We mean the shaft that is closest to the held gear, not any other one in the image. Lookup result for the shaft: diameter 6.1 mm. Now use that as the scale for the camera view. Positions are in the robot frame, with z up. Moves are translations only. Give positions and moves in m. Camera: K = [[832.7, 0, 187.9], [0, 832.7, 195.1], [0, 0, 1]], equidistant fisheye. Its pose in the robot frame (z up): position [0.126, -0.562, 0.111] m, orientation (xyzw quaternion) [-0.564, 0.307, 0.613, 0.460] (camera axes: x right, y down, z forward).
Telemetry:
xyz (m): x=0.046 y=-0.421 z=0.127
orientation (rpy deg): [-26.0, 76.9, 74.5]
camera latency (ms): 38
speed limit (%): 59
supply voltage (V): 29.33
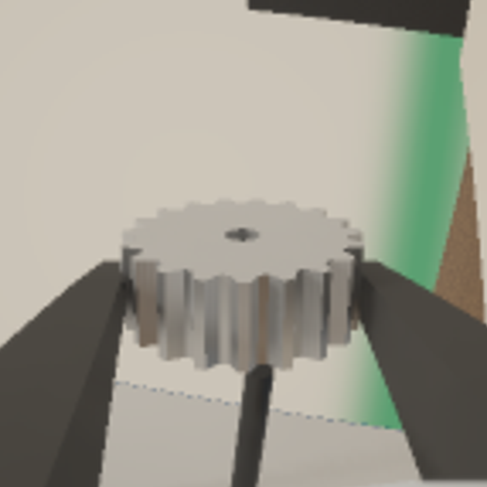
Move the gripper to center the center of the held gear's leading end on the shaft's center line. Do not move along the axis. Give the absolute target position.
x=0.046 y=-0.417 z=0.122
